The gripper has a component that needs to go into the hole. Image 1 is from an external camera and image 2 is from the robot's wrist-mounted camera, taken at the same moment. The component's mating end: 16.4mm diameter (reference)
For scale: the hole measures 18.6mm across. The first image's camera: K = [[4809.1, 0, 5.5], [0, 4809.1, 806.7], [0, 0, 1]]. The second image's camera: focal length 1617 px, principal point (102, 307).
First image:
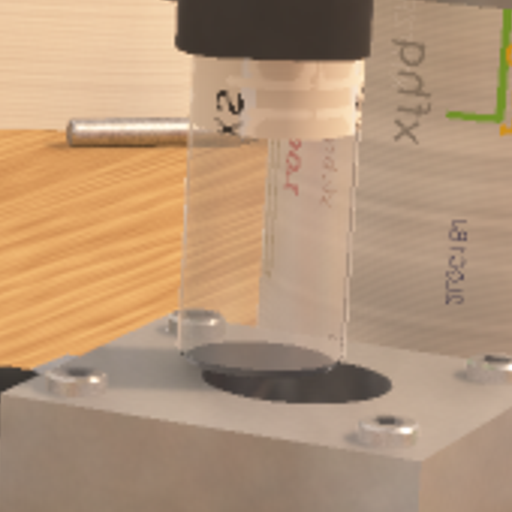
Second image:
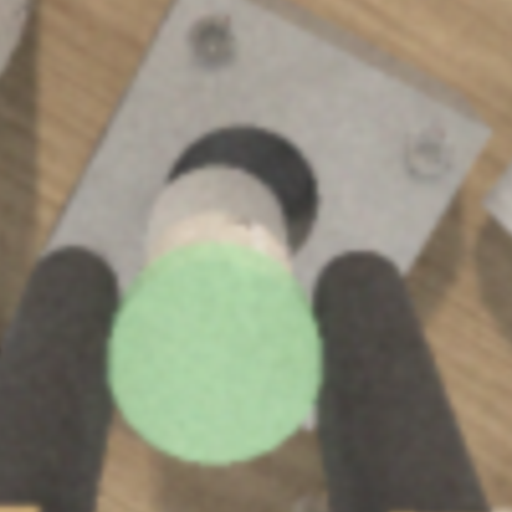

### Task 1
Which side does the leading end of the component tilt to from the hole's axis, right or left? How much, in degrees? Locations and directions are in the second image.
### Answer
0°
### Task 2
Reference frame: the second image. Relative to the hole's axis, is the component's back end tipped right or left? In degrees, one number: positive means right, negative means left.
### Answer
0
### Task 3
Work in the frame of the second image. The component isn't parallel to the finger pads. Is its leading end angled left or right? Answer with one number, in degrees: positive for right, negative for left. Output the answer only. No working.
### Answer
0
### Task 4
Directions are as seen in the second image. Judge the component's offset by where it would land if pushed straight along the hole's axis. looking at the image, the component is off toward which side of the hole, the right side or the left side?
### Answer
the left side
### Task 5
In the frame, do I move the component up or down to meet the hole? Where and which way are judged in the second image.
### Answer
up
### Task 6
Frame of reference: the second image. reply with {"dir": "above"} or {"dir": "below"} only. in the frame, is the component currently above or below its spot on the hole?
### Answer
{"dir": "below"}
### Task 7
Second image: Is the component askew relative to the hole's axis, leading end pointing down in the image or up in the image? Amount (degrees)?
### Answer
0°
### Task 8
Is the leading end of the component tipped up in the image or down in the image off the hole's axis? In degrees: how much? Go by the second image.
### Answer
0°
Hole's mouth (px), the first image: (296, 379)
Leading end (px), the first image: (260, 359)
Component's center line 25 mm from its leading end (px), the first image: (275, 106)
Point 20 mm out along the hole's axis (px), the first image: (309, 177)
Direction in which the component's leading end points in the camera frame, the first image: [-0.04, 0.94, 0.33]
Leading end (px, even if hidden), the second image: (216, 231)
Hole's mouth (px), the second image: (241, 201)
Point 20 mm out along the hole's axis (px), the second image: (243, 245)
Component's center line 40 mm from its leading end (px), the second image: (214, 337)
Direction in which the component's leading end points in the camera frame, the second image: [0.07, -0.30, 0.95]
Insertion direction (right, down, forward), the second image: [0.07, -0.30, 0.95]
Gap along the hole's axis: 1.2 mm
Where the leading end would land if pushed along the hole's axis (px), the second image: (216, 229)
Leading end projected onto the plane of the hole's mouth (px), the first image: (259, 371)
